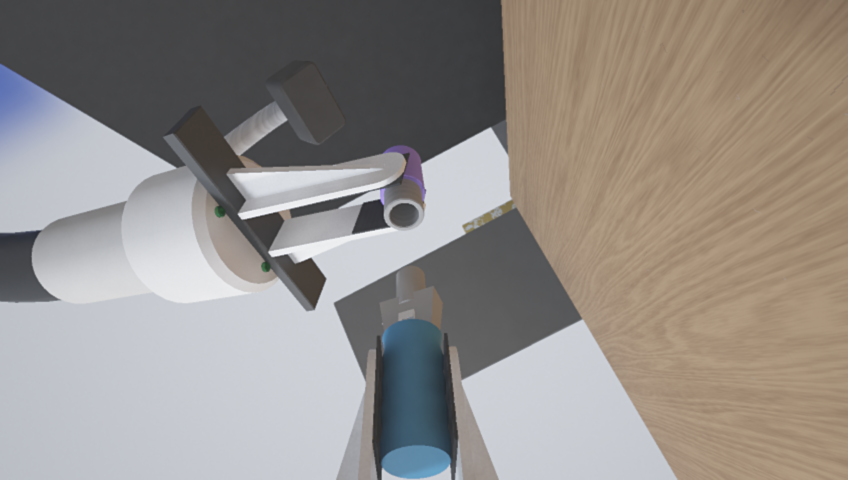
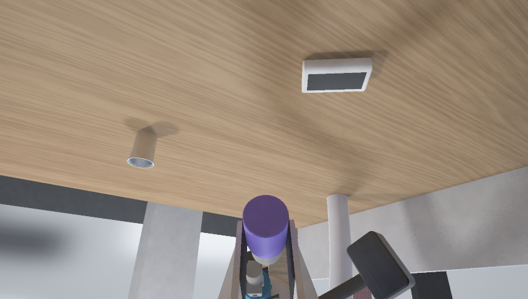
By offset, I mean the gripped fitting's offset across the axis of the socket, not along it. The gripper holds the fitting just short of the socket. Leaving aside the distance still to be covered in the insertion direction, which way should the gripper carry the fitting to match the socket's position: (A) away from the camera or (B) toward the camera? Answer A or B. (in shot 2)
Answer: A

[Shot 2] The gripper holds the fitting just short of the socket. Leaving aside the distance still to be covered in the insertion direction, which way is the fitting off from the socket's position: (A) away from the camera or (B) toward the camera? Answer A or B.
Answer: B

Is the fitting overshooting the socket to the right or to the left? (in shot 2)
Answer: left

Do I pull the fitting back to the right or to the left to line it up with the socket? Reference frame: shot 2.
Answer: right

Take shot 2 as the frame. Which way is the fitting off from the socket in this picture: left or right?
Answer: left

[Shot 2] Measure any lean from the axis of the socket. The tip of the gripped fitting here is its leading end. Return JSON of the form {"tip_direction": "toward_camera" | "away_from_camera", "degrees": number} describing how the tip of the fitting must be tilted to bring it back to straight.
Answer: {"tip_direction": "toward_camera", "degrees": 2}

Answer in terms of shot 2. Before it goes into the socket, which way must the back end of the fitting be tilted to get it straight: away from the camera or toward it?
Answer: The back end must be tilted 2° away from the camera.

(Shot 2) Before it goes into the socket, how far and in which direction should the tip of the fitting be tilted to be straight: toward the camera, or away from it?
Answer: 2° toward the camera
